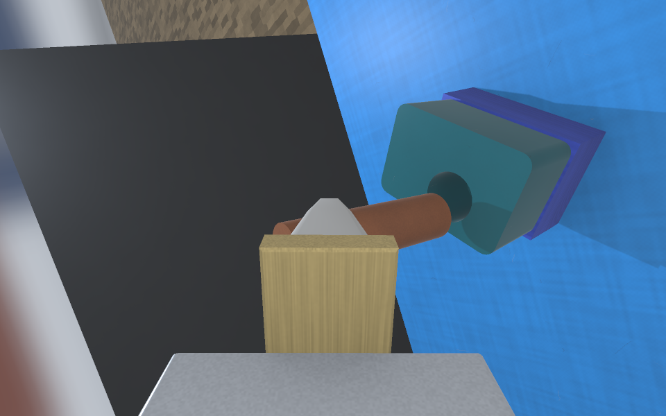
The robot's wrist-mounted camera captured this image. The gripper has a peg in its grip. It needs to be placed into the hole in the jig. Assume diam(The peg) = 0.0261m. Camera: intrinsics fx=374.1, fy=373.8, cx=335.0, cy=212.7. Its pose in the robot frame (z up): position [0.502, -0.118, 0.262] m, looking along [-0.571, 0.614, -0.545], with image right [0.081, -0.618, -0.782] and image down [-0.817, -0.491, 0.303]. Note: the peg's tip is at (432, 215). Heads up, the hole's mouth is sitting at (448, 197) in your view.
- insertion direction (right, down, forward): [0.77, -0.24, 0.59]
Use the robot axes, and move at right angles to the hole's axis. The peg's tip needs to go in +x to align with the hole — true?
yes
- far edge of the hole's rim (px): (429, 204)
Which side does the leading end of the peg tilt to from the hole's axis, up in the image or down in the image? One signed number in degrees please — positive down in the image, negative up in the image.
+5
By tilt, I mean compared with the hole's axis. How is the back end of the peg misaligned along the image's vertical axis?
Tilted up
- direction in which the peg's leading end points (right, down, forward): [0.83, -0.17, 0.53]
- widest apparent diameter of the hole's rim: 52 px
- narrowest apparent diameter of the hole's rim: 43 px
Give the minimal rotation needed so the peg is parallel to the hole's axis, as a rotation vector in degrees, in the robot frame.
[6, -1, 0]
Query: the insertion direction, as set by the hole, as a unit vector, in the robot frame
[-0.08, 0.00, -1.00]
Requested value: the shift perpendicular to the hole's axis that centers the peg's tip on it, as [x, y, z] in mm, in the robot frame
[6.8, 2.8, -0.5]
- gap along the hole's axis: 15.3 mm
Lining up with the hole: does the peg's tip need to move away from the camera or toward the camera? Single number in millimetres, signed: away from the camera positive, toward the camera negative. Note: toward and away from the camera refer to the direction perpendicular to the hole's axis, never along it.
-3.0
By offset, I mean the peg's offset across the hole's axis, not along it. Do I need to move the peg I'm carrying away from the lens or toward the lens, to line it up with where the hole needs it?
I need to move it toward the lens.
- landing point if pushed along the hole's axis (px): (448, 209)
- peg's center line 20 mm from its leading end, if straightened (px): (410, 224)
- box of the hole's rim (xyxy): [427, 171, 472, 222]
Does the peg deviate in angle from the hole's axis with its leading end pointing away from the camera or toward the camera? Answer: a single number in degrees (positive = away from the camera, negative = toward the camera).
-3
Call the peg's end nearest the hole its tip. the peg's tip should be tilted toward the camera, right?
no
